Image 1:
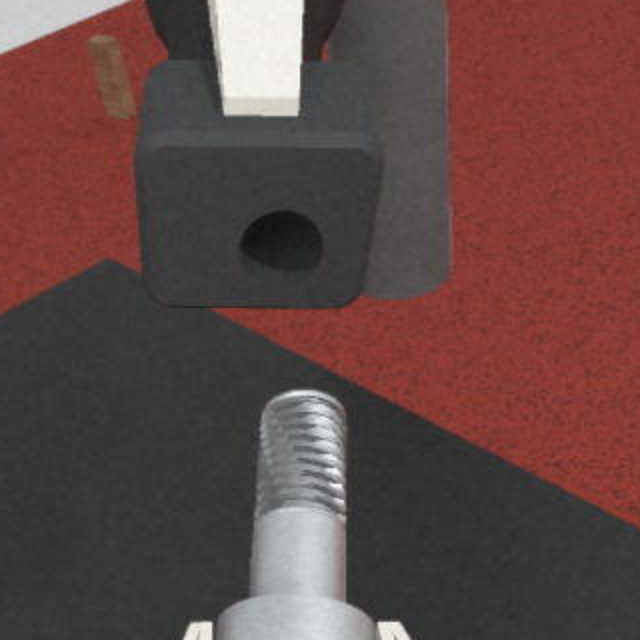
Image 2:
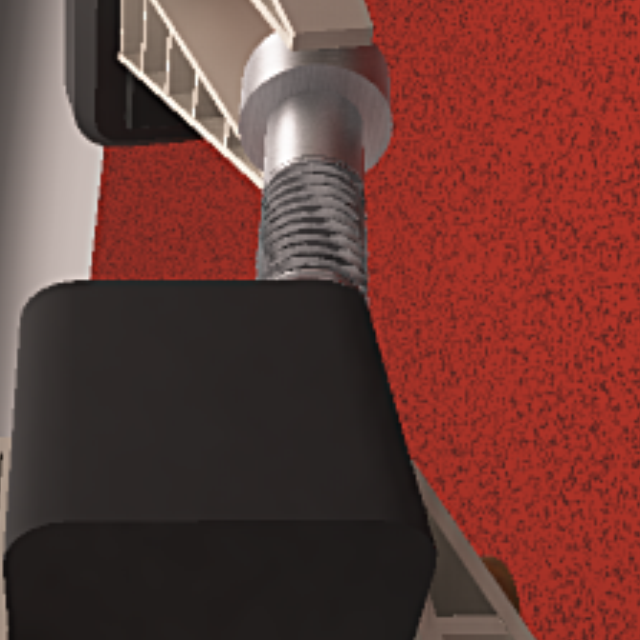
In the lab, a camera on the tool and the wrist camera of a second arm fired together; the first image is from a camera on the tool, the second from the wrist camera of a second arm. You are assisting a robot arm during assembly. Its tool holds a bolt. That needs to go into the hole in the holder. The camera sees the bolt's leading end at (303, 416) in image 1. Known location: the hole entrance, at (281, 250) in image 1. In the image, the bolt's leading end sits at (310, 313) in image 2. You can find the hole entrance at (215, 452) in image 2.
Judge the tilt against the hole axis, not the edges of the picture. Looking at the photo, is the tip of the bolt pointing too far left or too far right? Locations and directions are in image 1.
It's pointing too far right.

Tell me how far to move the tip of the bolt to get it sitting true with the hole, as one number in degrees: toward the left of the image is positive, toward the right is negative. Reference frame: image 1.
5.6°

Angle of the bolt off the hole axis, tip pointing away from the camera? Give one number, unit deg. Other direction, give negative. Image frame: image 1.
-7.7

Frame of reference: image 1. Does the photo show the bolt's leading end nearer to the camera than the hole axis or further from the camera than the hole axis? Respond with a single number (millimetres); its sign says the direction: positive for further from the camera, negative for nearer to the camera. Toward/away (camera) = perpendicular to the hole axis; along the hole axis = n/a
+16.2

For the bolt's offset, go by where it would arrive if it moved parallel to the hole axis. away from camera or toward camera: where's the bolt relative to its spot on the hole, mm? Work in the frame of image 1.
away from camera, 16.2 mm

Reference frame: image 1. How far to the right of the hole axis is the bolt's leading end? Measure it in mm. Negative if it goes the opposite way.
+1.6

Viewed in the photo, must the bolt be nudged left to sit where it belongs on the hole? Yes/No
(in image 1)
Yes
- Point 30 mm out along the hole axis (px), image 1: (288, 347)
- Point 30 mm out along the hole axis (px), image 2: (197, 289)
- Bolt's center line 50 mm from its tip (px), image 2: (314, 106)
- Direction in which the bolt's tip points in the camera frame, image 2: [-0.15, 0.69, -0.71]
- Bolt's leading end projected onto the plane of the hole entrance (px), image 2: (346, 474)
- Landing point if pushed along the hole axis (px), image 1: (295, 320)

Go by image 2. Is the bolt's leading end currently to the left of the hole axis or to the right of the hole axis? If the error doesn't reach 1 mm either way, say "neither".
Right

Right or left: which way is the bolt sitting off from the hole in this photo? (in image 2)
right
